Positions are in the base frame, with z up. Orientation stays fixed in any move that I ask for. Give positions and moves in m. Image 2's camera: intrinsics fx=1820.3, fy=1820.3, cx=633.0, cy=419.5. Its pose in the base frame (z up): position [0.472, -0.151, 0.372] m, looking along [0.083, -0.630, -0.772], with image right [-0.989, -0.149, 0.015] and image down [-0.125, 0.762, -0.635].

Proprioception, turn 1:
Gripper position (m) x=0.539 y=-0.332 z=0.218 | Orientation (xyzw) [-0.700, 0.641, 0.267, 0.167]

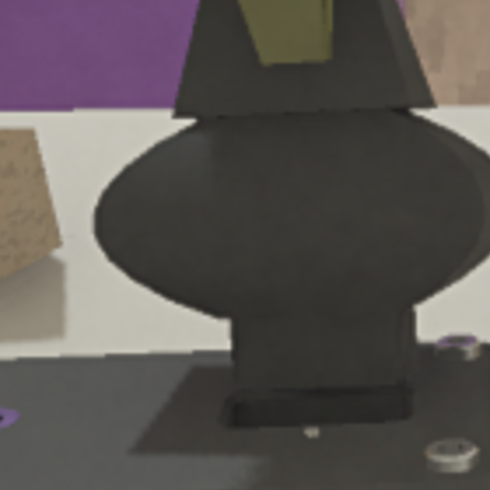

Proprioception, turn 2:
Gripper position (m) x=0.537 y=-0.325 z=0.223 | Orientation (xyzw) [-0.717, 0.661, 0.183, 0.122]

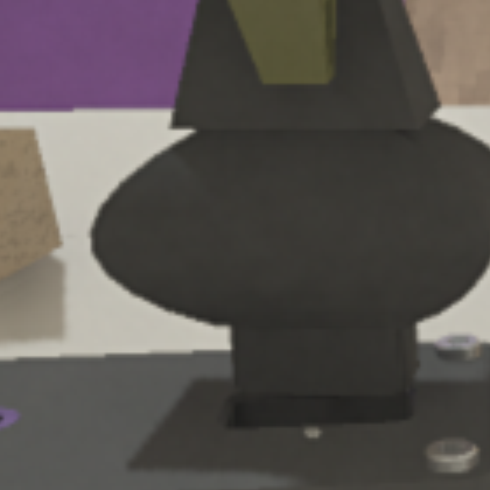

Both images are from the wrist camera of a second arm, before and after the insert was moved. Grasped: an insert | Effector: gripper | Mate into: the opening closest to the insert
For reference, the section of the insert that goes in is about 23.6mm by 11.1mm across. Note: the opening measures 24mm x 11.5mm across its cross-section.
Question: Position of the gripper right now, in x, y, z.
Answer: x=0.537 y=-0.325 z=0.223

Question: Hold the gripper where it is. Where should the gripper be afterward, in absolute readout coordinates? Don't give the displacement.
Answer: x=0.537 y=-0.325 z=0.223
